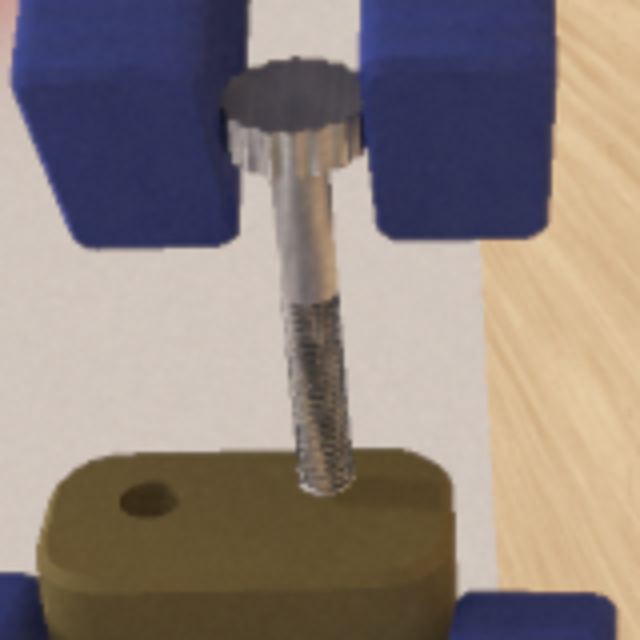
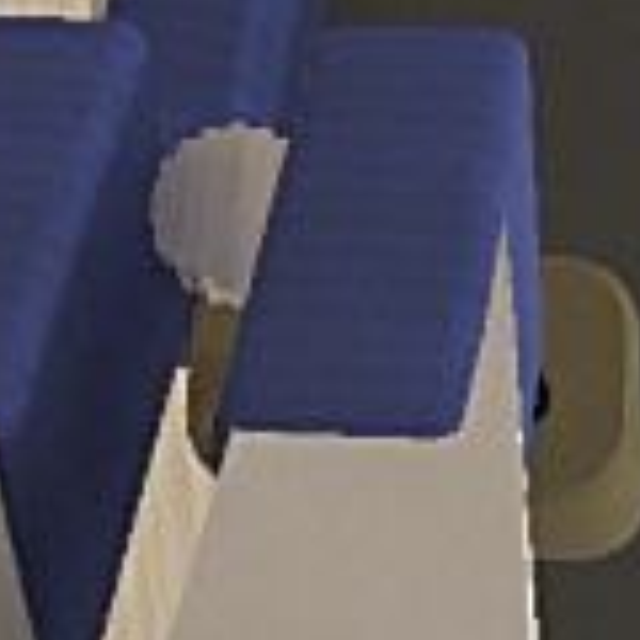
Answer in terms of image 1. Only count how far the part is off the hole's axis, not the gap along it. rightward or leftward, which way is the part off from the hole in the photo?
rightward
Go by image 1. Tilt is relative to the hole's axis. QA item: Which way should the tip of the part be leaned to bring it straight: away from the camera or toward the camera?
The tip should be leaned 7° toward the camera.
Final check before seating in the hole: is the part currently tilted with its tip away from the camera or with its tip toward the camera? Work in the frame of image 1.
It is tilted with its tip 7° away from the camera.
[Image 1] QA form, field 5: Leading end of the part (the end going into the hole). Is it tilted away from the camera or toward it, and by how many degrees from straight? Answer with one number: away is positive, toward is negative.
7°
